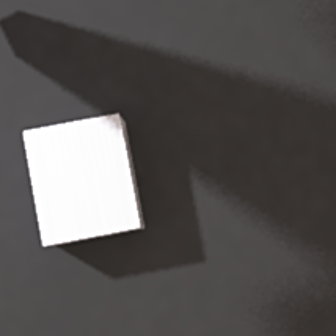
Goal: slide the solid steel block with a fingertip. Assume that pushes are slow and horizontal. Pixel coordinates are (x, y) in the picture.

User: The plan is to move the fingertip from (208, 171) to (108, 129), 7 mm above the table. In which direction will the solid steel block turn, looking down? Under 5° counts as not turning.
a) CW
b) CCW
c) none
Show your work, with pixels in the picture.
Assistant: In the picture, it goes mostly left.
The center of mass is at (86, 181).
The push's line passes above the center of mass.
Pushing left, above the center of mass, turns it counterclockwise.
Answer: b
